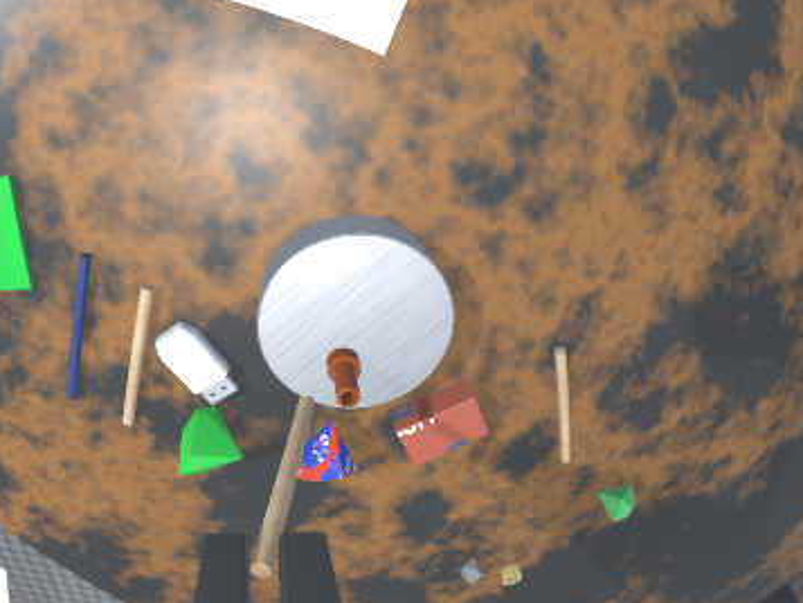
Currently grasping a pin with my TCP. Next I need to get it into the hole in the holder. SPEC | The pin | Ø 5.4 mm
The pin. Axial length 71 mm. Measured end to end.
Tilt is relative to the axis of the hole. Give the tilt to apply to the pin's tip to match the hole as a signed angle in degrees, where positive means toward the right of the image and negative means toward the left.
-9.7°

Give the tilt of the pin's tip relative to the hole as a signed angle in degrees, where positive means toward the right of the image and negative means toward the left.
+9.7°

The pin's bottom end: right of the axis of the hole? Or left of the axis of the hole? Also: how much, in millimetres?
Left, 14 mm

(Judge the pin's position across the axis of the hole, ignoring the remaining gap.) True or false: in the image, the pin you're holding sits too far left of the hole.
True

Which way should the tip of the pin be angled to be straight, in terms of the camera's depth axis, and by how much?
Toward the camera, 4.1°

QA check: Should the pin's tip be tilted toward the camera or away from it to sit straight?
The tip should be tilted 4.1° toward the camera.
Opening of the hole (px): (348, 398)
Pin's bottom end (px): (307, 402)
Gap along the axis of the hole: 2 mm
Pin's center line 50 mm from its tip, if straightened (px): (311, 517)
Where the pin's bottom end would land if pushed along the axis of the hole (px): (306, 399)
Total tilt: 10.5°
